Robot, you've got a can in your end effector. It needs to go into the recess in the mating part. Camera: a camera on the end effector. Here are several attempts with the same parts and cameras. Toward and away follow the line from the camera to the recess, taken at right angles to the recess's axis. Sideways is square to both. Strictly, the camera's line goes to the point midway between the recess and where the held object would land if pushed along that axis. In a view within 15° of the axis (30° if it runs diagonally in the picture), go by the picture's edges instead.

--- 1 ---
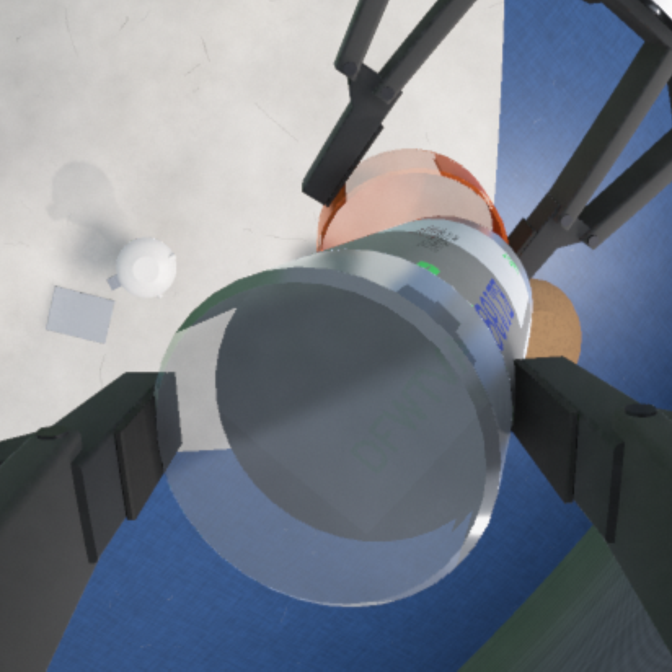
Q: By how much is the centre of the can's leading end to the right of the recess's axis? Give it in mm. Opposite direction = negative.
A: 6
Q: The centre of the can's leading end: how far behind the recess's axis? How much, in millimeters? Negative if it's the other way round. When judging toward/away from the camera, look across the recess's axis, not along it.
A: 9
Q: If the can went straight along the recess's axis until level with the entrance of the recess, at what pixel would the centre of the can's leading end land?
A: (435, 278)
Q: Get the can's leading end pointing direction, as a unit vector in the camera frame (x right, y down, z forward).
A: [0.29, -0.15, 0.94]
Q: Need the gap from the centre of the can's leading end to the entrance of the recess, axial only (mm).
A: 19

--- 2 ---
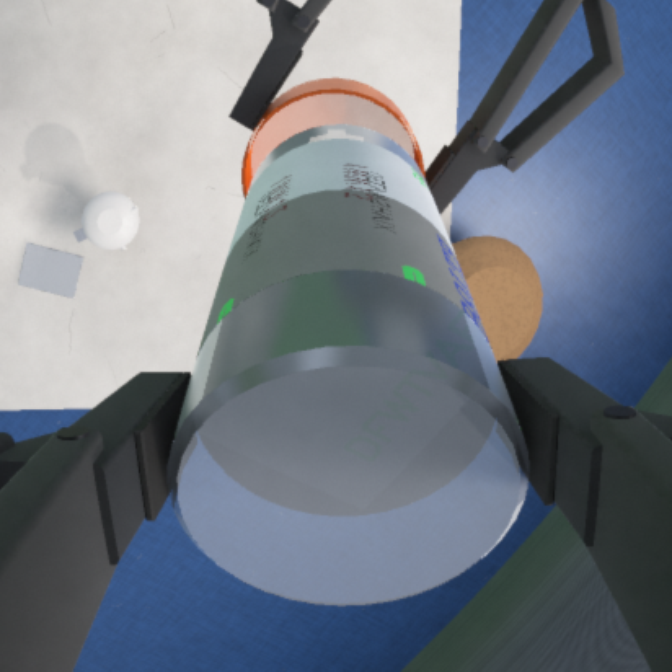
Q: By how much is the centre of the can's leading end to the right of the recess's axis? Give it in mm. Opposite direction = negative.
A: 2
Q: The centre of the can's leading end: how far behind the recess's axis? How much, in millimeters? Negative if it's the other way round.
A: -1
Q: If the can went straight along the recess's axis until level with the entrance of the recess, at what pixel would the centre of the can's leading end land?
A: (337, 177)
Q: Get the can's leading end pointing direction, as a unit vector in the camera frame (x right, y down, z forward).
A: [-0.03, -0.46, 0.89]
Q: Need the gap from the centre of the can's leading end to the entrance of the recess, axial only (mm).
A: 36

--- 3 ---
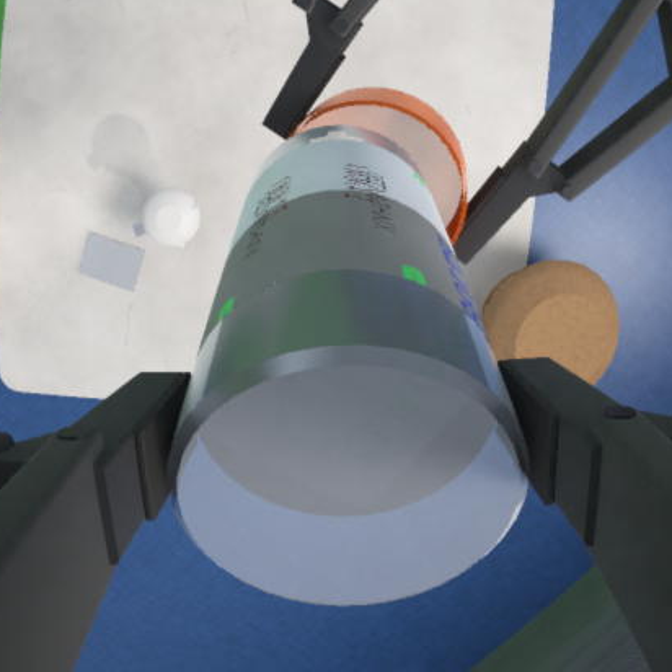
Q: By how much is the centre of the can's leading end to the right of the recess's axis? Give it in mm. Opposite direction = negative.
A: -7
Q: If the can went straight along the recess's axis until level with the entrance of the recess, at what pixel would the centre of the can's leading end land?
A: (346, 196)
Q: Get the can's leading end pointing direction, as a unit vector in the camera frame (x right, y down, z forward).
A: [-0.03, -0.46, 0.89]
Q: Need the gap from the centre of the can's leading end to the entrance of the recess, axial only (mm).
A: 16

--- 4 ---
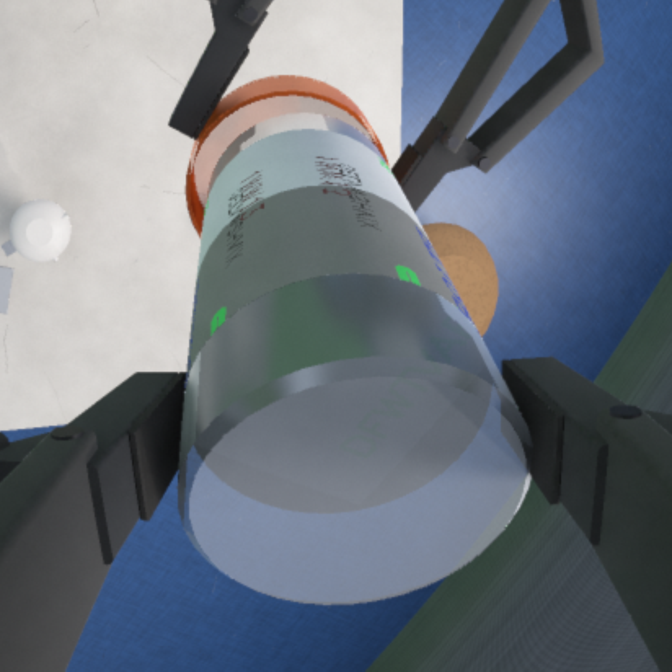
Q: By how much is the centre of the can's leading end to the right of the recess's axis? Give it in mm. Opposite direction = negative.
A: 3
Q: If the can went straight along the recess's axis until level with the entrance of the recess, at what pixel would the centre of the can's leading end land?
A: (298, 191)
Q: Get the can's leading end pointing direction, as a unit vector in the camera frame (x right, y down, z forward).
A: [-0.14, -0.49, 0.86]
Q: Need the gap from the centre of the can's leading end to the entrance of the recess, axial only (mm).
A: 8

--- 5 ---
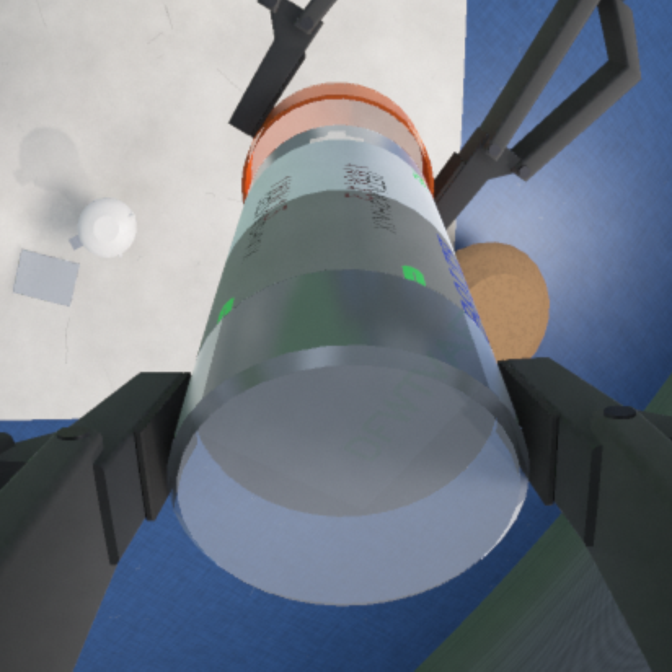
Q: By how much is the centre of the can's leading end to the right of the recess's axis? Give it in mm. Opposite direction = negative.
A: 0
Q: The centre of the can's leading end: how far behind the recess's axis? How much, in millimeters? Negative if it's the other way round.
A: 0
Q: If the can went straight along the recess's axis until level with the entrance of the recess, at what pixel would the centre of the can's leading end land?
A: (337, 189)
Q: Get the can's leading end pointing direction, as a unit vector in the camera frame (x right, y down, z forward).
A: [-0.03, -0.46, 0.89]
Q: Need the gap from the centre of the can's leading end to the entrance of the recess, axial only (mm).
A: 23

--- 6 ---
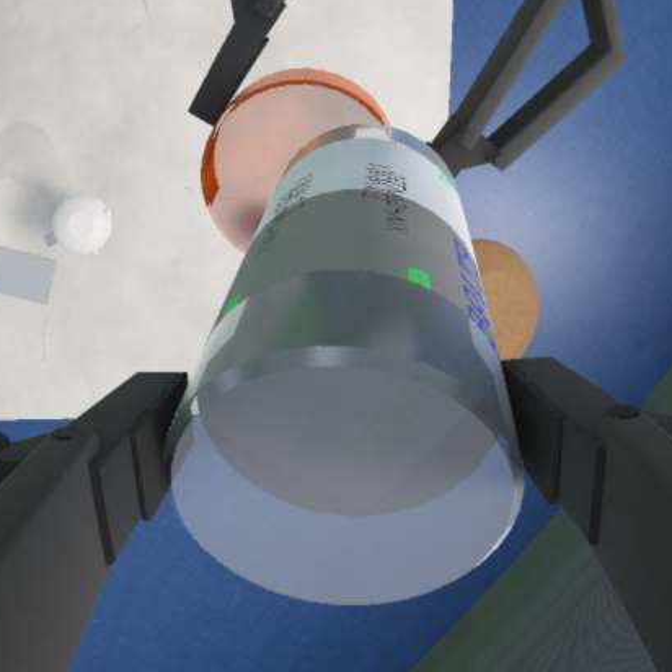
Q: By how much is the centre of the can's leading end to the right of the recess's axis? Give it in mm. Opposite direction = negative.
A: 22
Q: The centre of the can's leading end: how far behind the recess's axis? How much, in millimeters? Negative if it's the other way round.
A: 7
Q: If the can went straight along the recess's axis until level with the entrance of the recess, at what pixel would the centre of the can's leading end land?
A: (365, 197)
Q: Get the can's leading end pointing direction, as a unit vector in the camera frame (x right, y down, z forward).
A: [0.05, -0.46, 0.89]
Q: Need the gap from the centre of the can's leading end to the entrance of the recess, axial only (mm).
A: 13
